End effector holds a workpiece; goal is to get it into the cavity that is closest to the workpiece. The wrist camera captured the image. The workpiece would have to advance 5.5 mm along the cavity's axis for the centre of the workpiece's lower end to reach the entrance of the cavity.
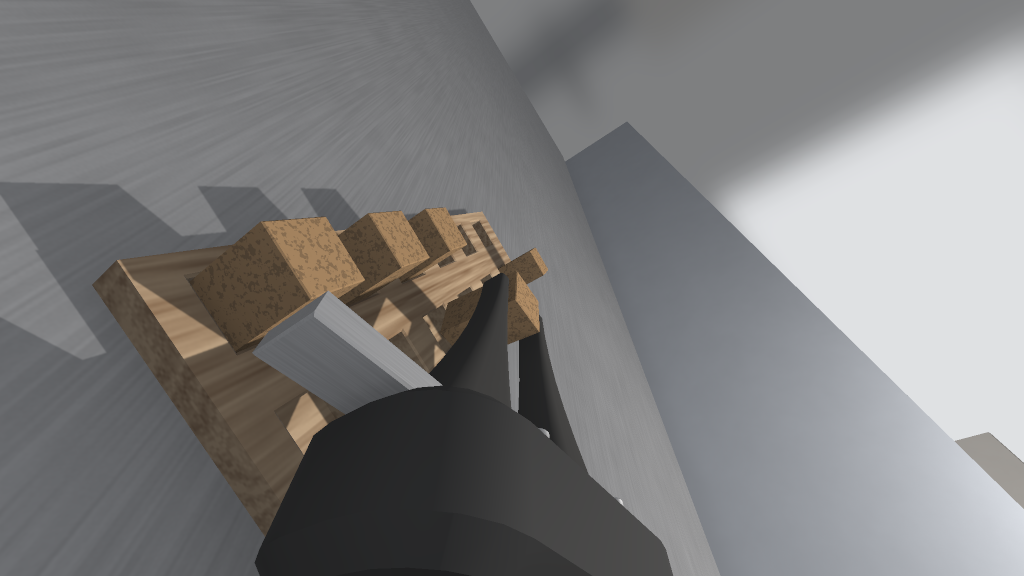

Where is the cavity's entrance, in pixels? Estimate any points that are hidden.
[445, 329]
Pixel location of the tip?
[456, 331]
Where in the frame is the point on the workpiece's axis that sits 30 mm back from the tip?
[520, 303]
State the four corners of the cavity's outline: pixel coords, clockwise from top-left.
[423, 316], [443, 303], [465, 340], [448, 357]
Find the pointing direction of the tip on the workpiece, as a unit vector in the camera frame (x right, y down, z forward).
[-0.86, 0.39, 0.33]
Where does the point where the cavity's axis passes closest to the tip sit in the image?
[456, 323]
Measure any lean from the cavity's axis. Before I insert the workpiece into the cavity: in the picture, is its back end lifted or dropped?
Dropped
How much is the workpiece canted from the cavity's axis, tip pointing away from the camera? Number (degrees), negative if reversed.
0
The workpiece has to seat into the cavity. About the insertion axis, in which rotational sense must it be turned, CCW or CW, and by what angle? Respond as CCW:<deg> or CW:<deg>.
CW:26
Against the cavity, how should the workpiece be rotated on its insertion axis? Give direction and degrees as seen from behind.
Clockwise 26°
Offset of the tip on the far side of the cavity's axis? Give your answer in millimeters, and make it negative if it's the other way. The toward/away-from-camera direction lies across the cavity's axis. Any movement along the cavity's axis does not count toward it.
-2.8
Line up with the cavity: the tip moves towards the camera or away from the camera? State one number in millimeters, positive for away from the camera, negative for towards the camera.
2.8
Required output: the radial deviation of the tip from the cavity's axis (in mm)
4.0 mm
